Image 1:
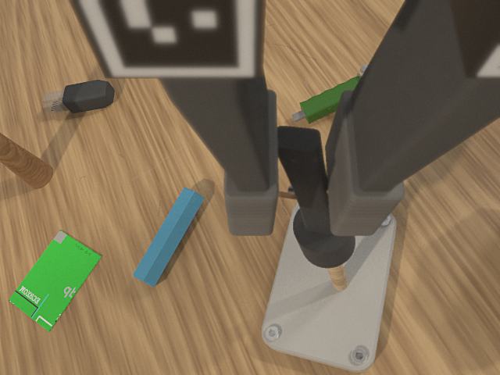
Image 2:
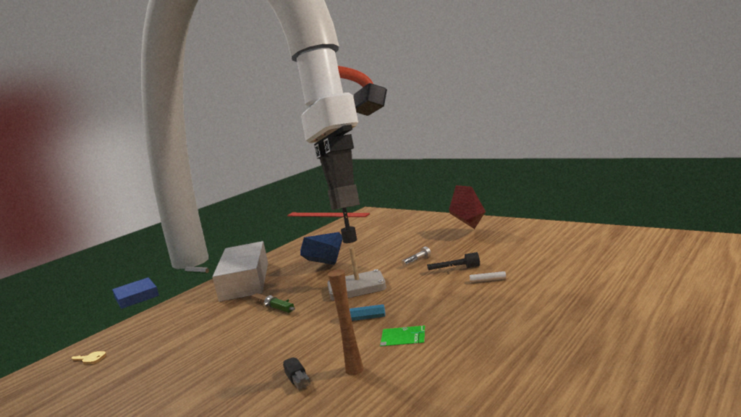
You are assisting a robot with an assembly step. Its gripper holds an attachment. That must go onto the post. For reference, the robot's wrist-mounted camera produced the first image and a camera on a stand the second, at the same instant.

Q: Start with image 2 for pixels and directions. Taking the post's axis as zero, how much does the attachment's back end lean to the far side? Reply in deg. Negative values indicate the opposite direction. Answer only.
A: 0
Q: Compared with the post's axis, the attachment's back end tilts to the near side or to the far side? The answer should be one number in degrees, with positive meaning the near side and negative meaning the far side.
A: 0
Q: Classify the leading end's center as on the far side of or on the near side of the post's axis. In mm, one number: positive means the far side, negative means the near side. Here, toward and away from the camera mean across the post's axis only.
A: 0.0
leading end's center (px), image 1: [327, 242]
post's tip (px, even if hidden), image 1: [330, 251]
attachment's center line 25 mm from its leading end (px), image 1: [318, 211]
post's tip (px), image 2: [351, 247]
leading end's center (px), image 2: [350, 240]
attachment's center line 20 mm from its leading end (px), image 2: [347, 225]
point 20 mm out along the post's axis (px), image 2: [348, 232]
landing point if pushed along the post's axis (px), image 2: [351, 247]
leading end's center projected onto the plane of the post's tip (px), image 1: [330, 251]
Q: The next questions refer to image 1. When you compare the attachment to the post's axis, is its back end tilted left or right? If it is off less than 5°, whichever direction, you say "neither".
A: neither
